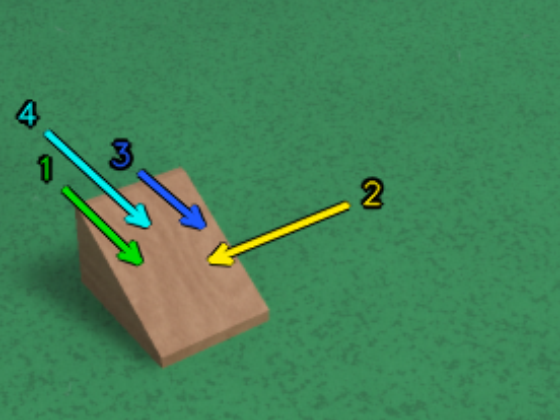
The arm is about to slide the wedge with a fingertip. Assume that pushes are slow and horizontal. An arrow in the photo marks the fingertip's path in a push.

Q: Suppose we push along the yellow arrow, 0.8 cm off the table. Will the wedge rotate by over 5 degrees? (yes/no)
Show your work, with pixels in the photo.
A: The push goes from [346, 205] to [212, 260].
In the photo, it goes mostly left.
The center of mass is at [161, 263].
The push's line passes below the center of mass.
Pushing left, below the center of mass, turns it clockwise.
Answer: yes
